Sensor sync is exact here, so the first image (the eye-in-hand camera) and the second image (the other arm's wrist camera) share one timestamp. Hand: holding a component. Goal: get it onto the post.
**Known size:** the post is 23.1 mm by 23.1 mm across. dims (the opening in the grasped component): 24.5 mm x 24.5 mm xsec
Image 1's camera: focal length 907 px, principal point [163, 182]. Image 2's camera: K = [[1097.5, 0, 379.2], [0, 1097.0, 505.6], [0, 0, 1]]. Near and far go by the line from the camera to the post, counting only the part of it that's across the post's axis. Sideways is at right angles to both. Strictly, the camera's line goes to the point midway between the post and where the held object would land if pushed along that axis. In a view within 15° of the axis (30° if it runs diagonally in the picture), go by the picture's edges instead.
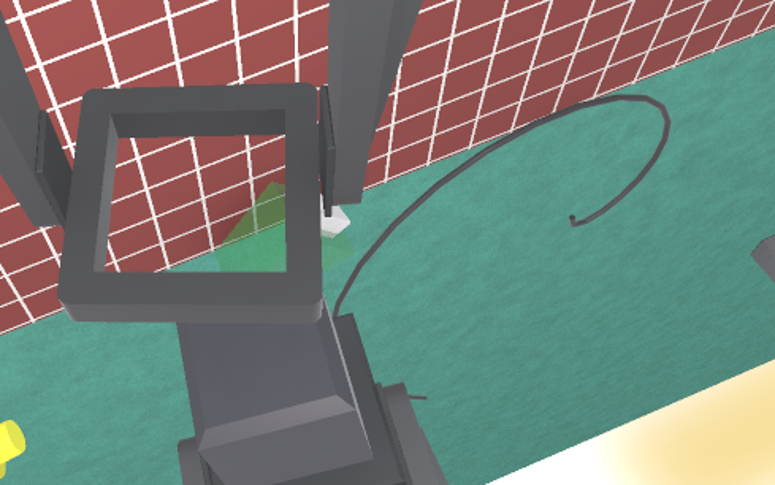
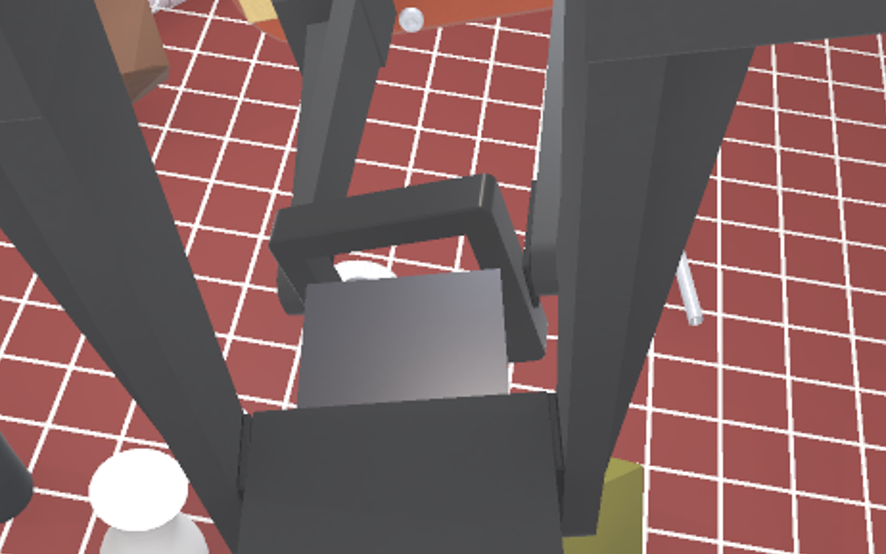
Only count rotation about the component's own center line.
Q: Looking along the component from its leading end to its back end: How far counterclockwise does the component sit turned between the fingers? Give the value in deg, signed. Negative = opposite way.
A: 4

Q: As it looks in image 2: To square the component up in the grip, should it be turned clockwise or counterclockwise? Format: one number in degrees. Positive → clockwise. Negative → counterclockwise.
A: 4

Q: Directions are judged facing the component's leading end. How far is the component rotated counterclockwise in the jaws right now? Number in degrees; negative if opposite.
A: 4
